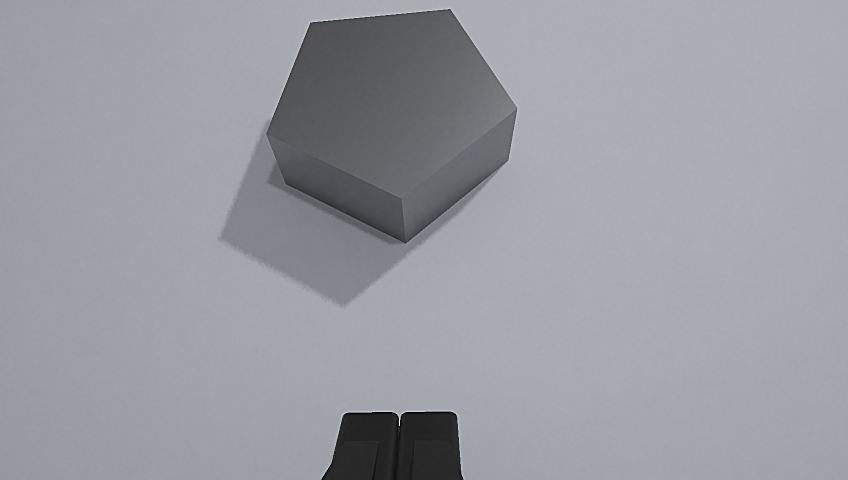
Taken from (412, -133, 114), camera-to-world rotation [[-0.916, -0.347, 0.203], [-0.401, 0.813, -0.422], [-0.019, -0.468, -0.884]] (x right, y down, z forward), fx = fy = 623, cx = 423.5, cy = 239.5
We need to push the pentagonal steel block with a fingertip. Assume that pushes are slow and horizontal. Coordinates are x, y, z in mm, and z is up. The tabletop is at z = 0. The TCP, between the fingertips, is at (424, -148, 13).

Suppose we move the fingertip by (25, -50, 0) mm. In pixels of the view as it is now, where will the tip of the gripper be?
(390, 145)

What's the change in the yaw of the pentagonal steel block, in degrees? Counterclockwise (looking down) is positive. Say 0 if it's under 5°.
0

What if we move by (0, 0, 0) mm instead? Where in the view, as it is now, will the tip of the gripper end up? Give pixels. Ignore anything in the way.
(397, 431)
